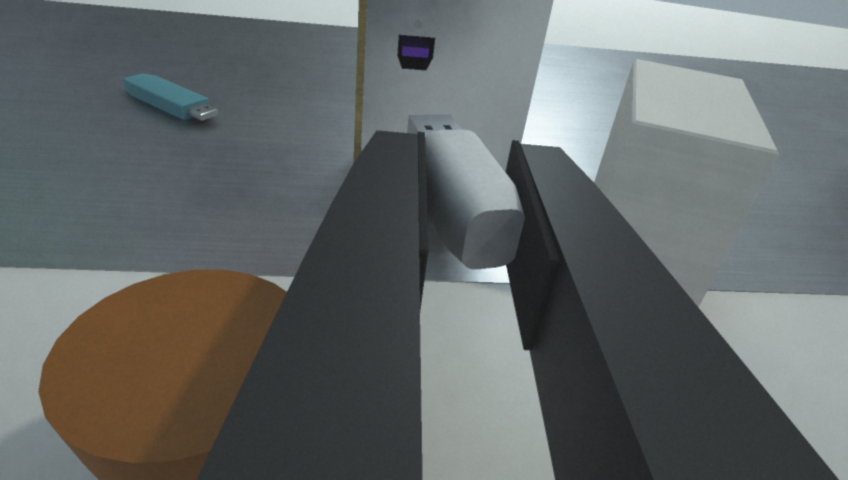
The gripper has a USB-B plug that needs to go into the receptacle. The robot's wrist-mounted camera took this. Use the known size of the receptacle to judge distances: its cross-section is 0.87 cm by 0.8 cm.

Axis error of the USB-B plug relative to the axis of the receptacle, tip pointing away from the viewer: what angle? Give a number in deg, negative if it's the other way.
-3

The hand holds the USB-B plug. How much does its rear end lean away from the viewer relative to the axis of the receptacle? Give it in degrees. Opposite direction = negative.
3

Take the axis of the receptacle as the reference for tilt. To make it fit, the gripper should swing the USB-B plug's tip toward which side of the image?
Right

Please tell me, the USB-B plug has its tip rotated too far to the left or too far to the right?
Too far to the left.

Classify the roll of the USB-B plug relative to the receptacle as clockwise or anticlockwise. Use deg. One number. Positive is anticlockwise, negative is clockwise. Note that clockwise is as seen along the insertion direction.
0

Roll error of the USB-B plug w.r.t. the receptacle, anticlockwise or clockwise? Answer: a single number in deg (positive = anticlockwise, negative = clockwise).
0

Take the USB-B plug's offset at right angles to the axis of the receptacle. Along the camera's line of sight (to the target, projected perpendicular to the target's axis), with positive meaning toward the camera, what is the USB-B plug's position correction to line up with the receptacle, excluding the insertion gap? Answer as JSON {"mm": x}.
{"mm": 2.8}
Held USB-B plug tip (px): (427, 132)
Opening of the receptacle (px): (415, 53)
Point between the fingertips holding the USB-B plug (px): (462, 176)
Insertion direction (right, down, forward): [-0.07, -0.59, 0.80]
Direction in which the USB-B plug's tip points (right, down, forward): [-0.27, -0.59, 0.76]
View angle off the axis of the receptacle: 18°
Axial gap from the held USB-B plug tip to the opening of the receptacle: 37.7 mm
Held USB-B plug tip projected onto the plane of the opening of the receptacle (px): (415, 65)
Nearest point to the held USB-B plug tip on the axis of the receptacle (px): (428, 117)
